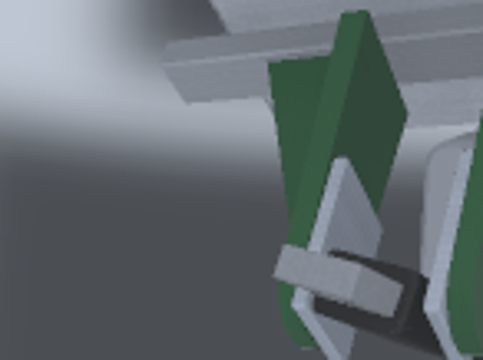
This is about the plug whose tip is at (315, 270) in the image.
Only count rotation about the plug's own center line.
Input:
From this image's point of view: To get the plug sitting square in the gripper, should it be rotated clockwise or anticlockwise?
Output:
Anticlockwise

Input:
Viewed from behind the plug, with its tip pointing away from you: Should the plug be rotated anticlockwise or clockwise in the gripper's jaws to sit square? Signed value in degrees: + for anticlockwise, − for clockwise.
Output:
-15

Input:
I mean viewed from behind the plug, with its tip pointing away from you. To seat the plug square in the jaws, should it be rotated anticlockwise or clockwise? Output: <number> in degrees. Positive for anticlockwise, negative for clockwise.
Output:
-15

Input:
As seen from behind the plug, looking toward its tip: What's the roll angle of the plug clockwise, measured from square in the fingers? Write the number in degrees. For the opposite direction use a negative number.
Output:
-15
